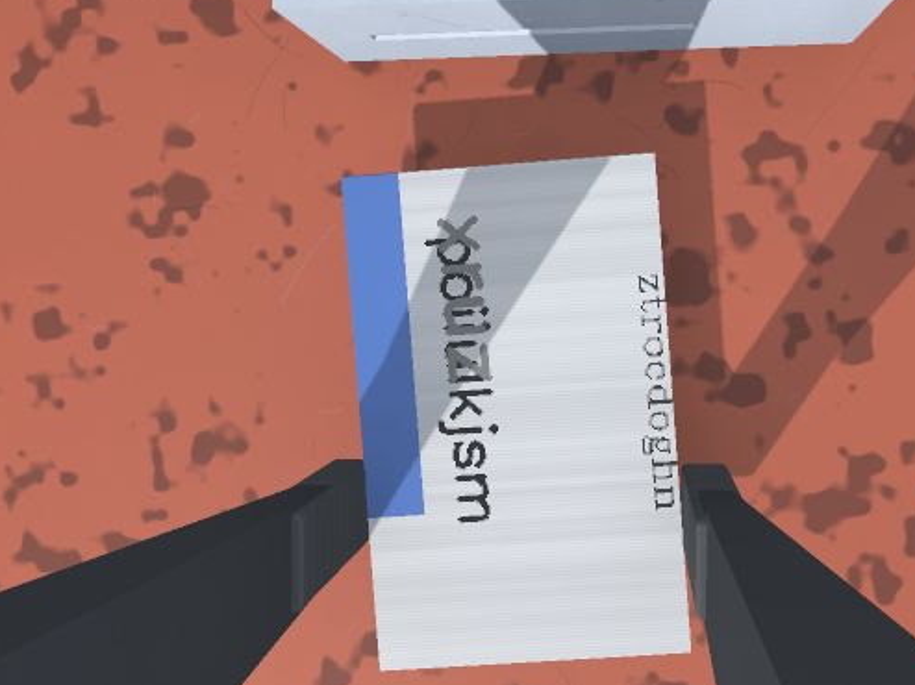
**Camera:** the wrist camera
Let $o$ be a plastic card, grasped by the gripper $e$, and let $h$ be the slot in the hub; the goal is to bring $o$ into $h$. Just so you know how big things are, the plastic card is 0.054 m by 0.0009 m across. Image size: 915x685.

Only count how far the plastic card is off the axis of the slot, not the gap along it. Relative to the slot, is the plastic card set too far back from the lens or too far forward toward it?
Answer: Too far back from the lens, 1.5 mm.
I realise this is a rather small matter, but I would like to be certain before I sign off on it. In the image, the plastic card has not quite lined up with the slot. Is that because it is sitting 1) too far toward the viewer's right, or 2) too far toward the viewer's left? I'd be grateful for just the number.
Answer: 2
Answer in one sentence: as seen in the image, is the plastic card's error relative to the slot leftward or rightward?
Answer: Its error is leftward.
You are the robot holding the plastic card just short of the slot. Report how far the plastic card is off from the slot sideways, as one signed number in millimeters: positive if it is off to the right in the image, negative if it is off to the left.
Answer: -6.7 mm
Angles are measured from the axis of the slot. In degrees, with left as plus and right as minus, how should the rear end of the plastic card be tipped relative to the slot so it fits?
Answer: +3°
